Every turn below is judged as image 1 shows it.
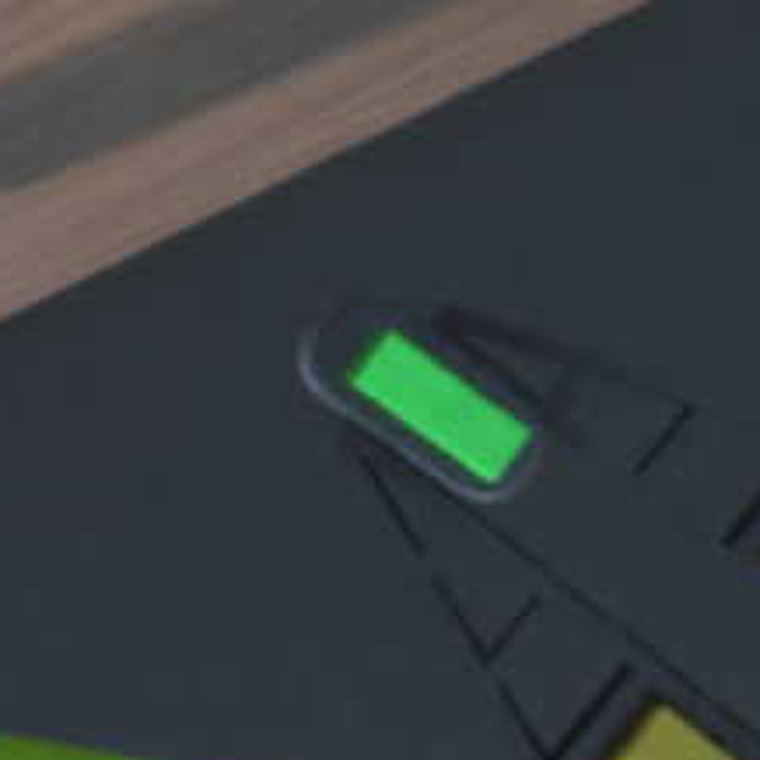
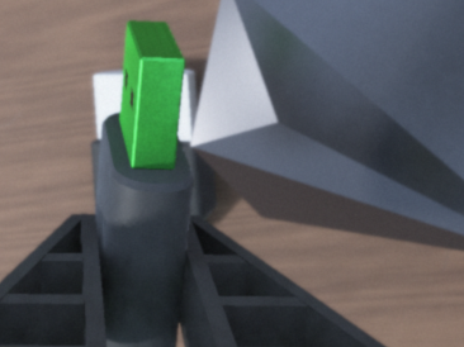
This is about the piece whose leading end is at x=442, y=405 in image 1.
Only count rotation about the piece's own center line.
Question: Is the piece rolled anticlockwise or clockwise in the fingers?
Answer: anticlockwise
